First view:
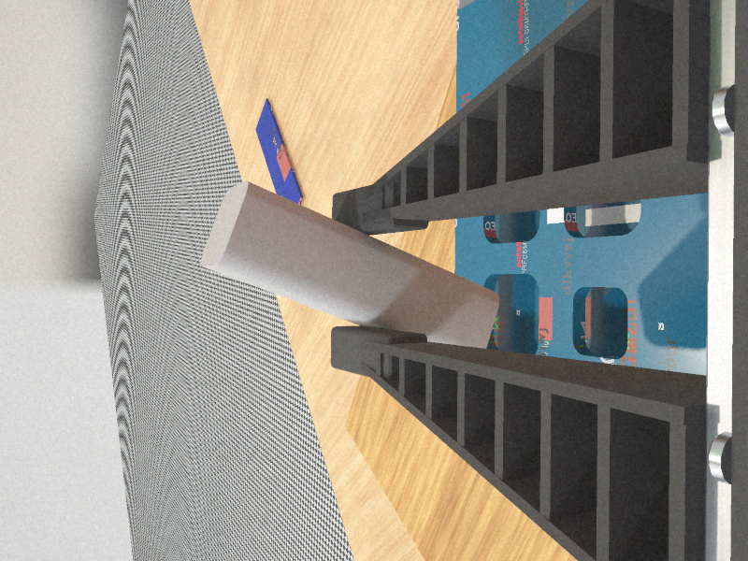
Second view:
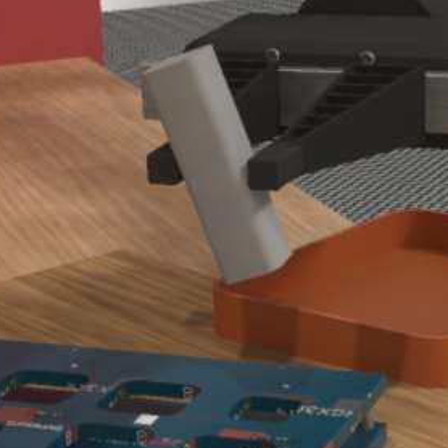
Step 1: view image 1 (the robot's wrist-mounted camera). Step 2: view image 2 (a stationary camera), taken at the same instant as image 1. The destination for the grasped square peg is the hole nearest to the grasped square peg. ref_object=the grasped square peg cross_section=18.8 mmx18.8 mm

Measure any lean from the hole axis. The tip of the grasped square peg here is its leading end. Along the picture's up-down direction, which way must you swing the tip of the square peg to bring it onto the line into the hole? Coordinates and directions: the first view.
Upward
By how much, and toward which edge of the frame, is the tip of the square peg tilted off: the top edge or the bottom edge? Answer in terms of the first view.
20° toward the bottom edge
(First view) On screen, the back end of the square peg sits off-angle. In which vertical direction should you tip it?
Down
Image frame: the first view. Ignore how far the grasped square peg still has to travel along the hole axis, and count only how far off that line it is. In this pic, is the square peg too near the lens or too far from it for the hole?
Too far
